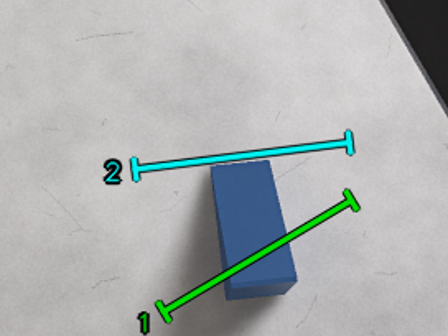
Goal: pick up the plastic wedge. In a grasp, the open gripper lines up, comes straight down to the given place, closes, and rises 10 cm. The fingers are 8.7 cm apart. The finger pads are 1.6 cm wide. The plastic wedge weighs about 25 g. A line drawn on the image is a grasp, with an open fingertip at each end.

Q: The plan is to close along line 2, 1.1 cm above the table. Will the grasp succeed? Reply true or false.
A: false
